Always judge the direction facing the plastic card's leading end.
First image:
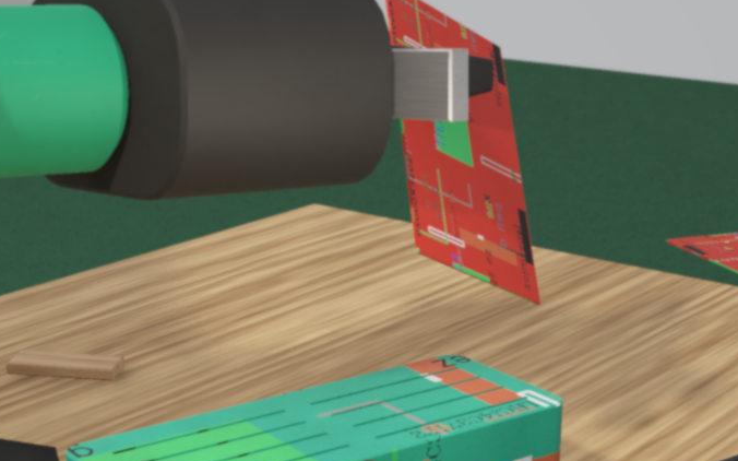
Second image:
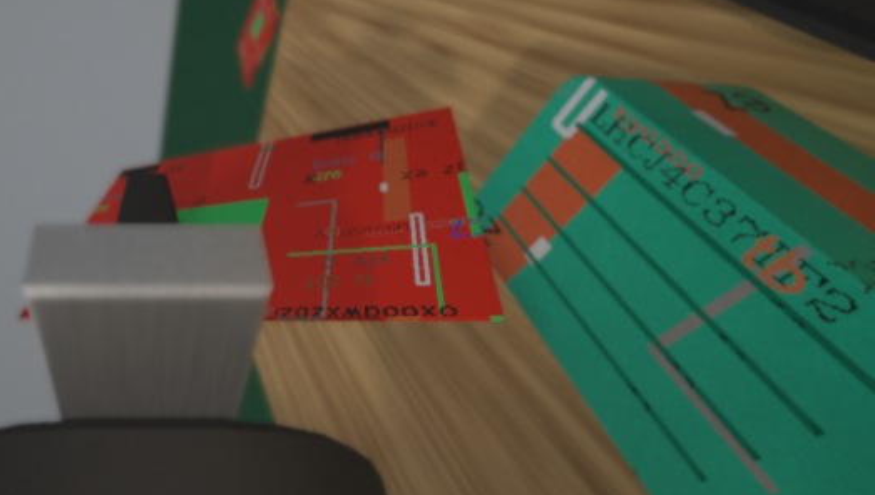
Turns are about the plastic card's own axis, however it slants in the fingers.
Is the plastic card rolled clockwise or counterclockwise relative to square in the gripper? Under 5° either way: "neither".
Clockwise
